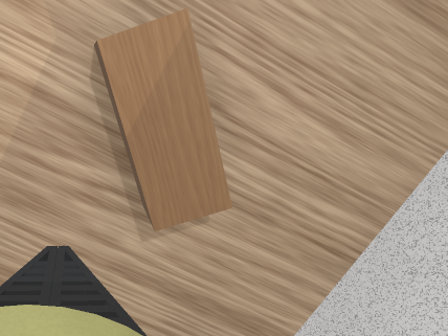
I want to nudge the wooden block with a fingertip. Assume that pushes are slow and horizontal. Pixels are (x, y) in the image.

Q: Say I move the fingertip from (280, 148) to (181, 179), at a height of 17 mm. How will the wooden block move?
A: It slides, and turns clockwise by about 25° (seen from above).
